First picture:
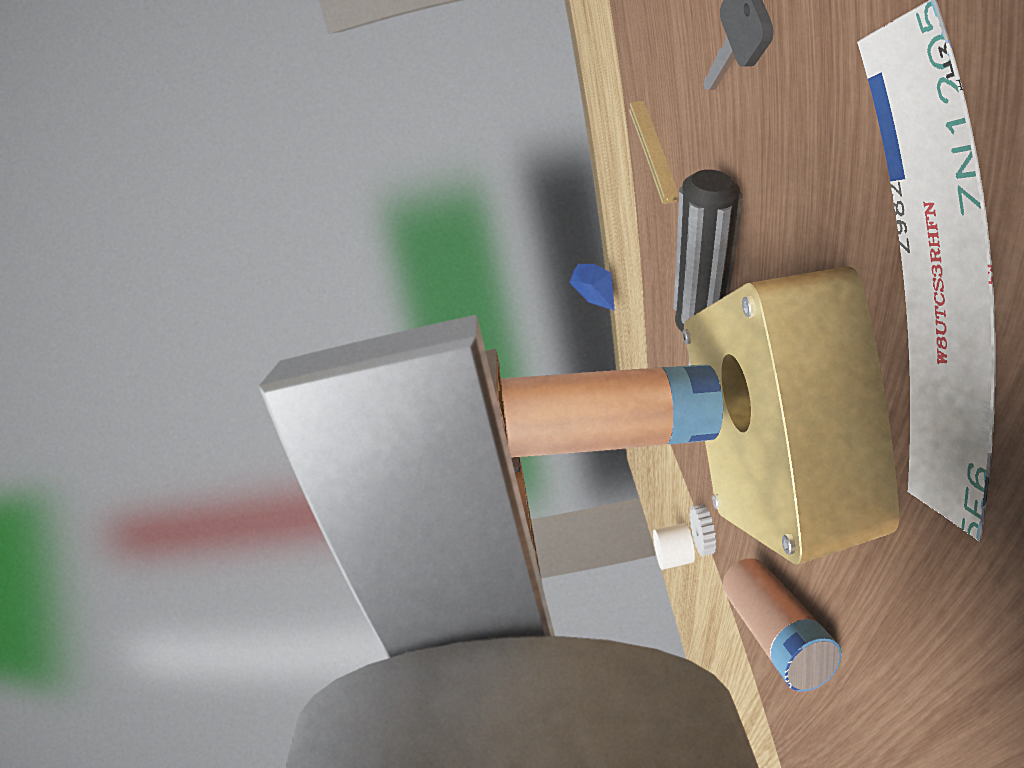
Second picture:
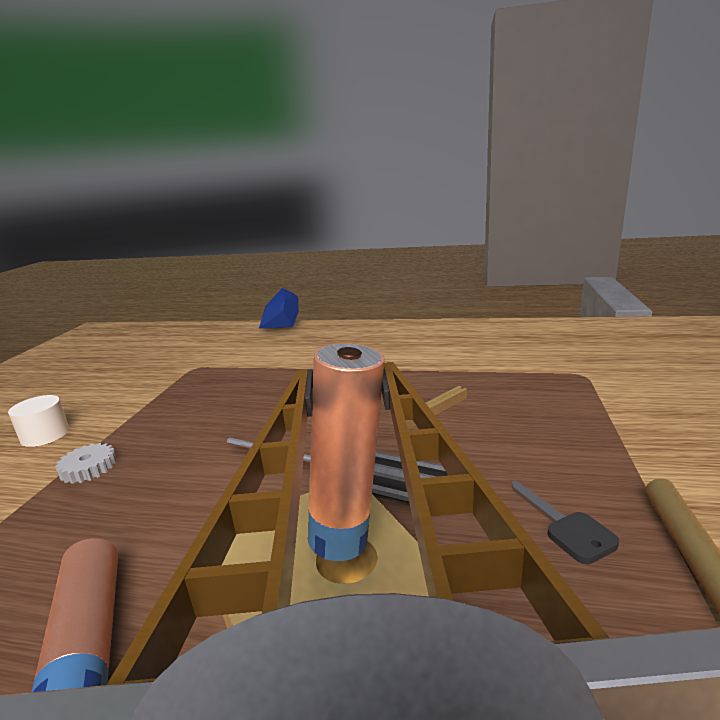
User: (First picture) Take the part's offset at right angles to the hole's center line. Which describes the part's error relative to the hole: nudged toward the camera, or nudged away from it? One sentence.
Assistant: It's nudged away from the camera.
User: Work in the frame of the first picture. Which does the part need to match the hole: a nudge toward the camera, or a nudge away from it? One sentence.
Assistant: It needs a nudge toward the camera.
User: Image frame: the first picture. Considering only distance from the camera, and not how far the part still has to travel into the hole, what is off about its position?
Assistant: It is too far from the camera
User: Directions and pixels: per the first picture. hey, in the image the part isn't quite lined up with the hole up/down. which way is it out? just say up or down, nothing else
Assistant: down
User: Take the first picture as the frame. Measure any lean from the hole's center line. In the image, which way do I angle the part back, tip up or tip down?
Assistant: Tip up
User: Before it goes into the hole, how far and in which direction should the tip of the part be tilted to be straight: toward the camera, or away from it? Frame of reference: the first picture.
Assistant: 4° toward the camera
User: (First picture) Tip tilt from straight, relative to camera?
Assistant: 4° away from the camera.
